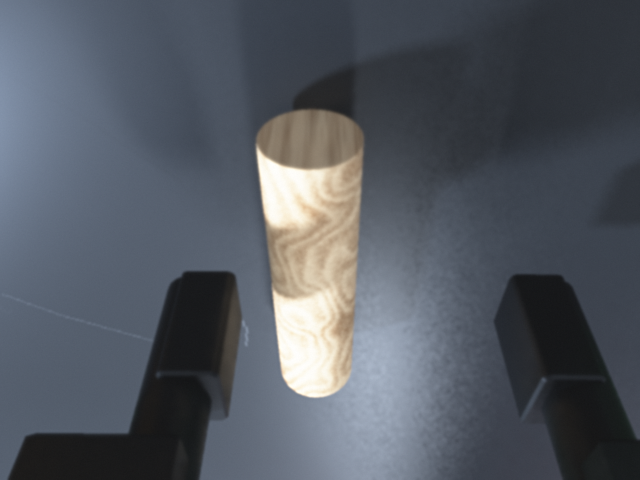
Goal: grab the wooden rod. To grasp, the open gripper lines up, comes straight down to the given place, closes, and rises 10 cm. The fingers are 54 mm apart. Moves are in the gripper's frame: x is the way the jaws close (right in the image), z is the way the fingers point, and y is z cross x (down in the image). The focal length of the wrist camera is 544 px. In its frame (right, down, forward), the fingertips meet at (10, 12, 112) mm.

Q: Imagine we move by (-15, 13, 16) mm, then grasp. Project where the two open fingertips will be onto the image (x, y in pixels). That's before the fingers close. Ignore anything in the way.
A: (190, 280) and (410, 282)

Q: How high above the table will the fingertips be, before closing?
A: 2 mm

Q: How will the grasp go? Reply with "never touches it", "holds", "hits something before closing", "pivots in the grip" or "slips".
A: holds
